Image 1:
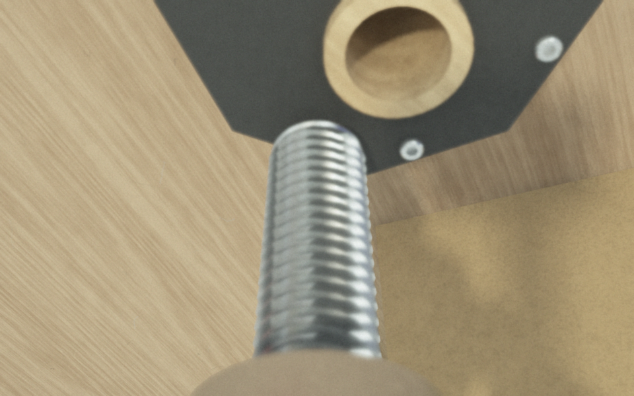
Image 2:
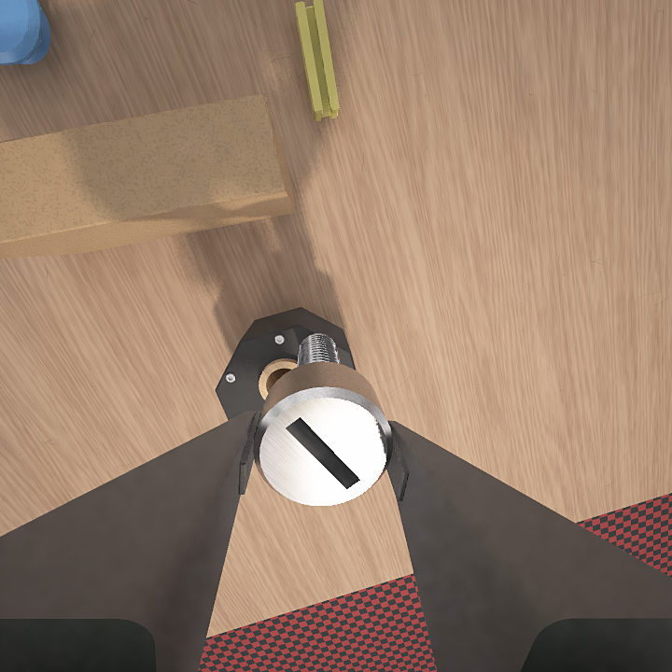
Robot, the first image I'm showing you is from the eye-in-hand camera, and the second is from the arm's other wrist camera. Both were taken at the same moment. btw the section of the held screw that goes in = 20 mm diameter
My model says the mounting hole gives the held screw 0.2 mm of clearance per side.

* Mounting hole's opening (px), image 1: (398, 56)
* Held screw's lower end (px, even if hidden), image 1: (316, 156)
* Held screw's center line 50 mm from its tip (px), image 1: (316, 356)
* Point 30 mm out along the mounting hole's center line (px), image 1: (415, 152)
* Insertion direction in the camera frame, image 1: [0.00, -0.66, 0.75]
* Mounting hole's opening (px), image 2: (285, 385)
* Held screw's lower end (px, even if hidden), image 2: (318, 350)
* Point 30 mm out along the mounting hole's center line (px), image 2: (279, 415)
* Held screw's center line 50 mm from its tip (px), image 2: (320, 397)
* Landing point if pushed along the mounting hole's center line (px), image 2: (318, 349)
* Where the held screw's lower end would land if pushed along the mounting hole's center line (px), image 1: (316, 150)
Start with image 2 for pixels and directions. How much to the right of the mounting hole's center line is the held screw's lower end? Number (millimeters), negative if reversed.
15.8
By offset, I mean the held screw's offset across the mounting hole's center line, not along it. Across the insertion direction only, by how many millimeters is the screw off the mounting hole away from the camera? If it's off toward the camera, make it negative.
-22.0 mm
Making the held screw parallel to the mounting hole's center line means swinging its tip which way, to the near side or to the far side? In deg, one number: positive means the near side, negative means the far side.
0
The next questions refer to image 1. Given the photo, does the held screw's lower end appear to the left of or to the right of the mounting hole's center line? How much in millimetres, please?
Left, 17.5 mm
